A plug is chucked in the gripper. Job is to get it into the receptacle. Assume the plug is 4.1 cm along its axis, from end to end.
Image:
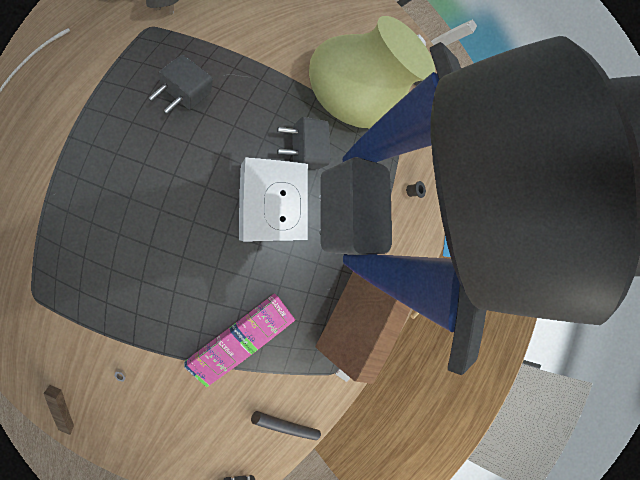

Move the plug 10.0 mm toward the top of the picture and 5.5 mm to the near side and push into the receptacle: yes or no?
No. Tilt the plug's rear end 3 deg to the near side, pivoting on its leading end. Then make that move, and slide it straight in.
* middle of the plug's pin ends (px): (321, 214)
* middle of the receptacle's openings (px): (282, 205)
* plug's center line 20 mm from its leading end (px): (343, 211)
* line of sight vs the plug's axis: 32 deg
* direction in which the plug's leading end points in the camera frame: [-0.52, 0.00, 0.86]
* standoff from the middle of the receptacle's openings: 44.7 mm
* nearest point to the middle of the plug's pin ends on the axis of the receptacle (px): (310, 198)
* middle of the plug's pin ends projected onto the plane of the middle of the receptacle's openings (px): (292, 218)
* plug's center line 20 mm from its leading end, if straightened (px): (341, 212)
